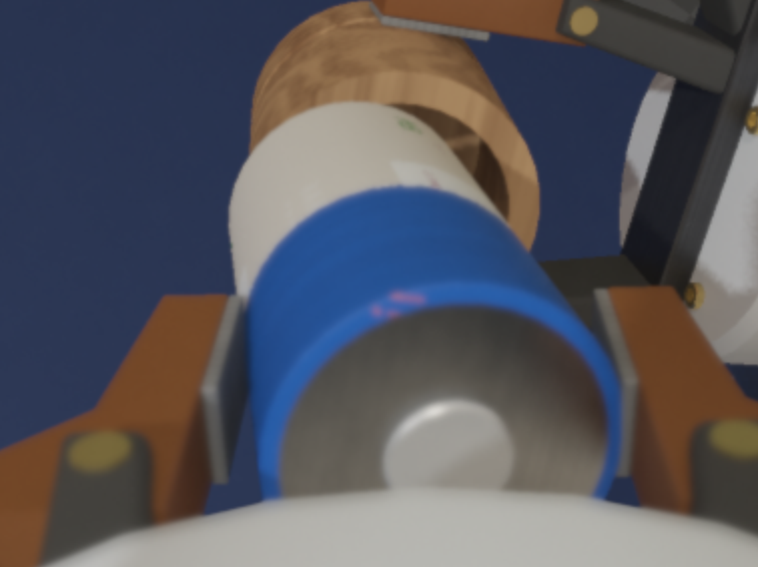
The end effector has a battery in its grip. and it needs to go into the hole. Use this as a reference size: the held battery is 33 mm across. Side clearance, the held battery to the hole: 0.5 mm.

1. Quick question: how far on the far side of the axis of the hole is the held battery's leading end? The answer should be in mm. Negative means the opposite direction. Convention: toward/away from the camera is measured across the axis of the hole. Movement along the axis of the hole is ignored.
-4.9

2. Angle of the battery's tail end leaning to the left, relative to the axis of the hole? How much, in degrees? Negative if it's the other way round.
-5

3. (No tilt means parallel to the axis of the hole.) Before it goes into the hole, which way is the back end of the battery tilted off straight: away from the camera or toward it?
The back end is tilted 3° toward the camera.

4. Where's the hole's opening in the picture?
[395, 214]

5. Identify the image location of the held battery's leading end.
[351, 219]

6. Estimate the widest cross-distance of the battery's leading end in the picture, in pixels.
241

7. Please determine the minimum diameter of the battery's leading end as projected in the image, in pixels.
223

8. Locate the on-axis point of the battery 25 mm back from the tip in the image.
[381, 292]

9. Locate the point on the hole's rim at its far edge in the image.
[413, 313]

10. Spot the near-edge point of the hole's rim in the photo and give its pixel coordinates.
[374, 105]

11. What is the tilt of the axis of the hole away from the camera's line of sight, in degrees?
24

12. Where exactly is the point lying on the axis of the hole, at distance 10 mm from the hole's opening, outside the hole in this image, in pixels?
[401, 243]

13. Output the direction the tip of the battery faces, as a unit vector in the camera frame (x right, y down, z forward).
[-0.19, -0.40, 0.90]

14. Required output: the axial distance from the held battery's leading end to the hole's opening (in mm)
9.8

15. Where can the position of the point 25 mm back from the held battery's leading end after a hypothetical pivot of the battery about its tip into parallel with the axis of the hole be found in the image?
[364, 306]

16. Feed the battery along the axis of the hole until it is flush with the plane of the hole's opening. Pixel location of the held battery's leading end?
[347, 192]
